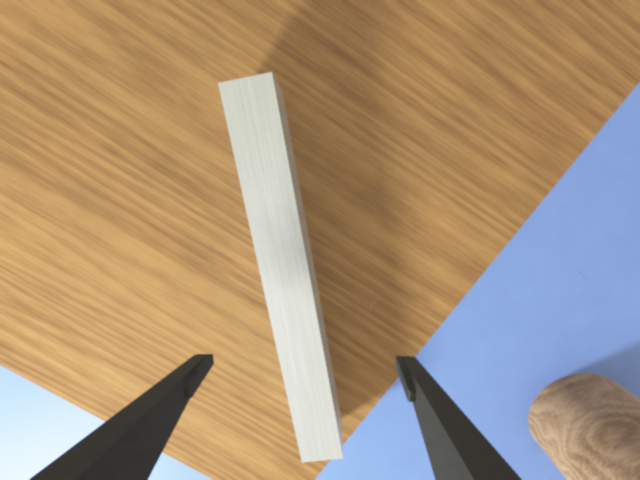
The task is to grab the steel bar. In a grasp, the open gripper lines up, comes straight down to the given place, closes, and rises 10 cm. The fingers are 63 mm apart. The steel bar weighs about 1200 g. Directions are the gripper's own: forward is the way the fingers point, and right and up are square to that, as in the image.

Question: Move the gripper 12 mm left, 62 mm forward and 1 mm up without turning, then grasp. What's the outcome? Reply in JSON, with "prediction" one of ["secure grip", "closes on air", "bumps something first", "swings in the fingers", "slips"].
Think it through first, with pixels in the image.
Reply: Open fingertips: [237, 289] and [348, 289]
Their height above the table: 18 mm
Way in: clear.
The fingers overlap it by 11 mm from their tips.
Width at the pads: 25 mm
Once gripped, the pads press on it about 10° from head-on.
Weight: about 1200 g
Center of mass: [292, 285], 1 mm horizontally from the middle of where it's gripped
The pads can hold that.
Answer: {"prediction": "secure grip"}

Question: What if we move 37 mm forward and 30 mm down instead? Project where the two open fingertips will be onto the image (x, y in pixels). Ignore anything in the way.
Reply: [249, 365] and [375, 367]

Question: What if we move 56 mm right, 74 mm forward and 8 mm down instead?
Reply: [356, 295] and [462, 295]

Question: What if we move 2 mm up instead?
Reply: [213, 354] and [395, 355]
